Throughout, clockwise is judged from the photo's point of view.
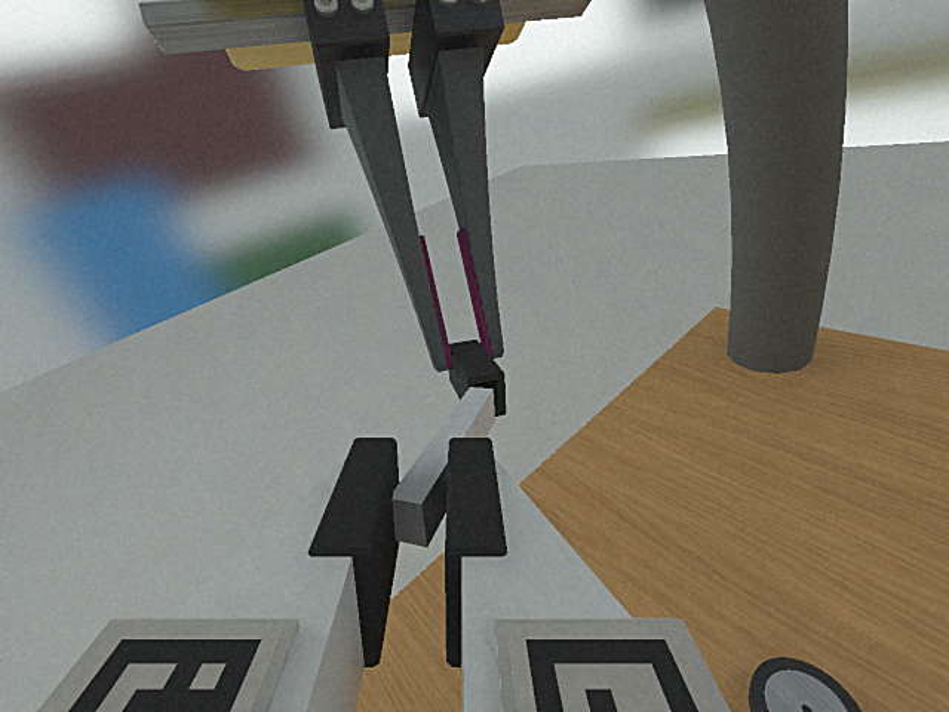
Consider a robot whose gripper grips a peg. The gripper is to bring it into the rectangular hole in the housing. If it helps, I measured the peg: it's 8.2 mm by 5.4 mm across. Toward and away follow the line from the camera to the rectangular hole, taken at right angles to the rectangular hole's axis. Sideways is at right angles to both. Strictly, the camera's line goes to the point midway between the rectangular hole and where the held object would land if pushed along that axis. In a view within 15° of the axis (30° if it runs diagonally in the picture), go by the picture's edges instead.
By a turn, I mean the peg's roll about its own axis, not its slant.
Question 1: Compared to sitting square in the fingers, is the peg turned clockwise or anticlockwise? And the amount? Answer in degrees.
5 degrees anticlockwise
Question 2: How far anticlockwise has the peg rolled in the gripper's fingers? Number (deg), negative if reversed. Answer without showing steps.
+5
